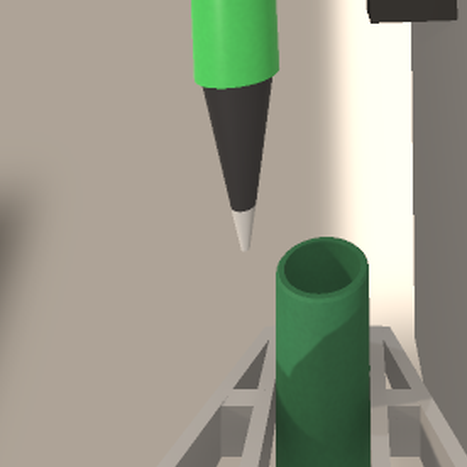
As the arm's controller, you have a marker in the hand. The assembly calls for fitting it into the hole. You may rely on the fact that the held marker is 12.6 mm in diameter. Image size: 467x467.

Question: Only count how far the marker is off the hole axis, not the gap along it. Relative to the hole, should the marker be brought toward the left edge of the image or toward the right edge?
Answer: It should be brought toward the right edge.

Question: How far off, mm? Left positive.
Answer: 12.2 mm

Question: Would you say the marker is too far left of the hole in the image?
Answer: Yes

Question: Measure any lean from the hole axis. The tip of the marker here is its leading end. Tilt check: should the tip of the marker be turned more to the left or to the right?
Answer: left

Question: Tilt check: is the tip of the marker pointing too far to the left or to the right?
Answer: right

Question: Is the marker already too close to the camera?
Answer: Yes

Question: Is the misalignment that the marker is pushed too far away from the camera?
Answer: No

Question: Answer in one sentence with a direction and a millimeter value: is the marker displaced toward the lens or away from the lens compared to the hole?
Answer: It is displaced 8.6 mm toward the lens.

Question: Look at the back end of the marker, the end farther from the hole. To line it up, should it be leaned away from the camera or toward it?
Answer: Away
